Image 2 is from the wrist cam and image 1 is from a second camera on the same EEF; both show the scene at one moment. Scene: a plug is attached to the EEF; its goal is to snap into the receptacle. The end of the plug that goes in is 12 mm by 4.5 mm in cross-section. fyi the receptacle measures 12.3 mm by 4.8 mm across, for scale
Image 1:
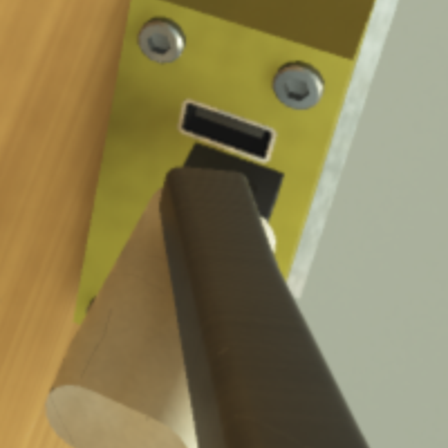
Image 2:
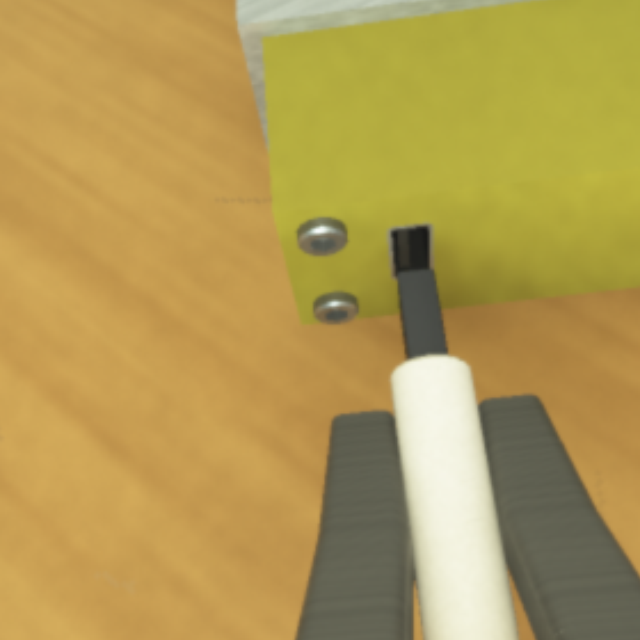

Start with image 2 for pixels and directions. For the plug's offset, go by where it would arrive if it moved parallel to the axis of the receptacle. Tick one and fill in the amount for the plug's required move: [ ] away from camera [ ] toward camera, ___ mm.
Away from camera, 4 mm
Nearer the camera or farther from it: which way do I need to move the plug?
Farther from it.
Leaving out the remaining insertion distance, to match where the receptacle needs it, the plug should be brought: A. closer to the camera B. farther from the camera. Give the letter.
B
